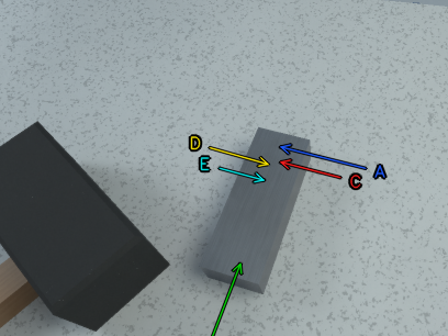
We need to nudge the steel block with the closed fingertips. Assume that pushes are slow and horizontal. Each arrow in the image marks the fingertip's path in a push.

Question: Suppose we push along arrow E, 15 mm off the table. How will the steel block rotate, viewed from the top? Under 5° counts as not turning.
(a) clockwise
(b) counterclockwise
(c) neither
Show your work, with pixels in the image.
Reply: The push goes from (219, 168) to (263, 180).
In the image, it goes mostly right.
The center of mass is at (260, 206).
The push's line passes above the center of mass.
Pushing right, above the center of mass, turns it clockwise.
Answer: a
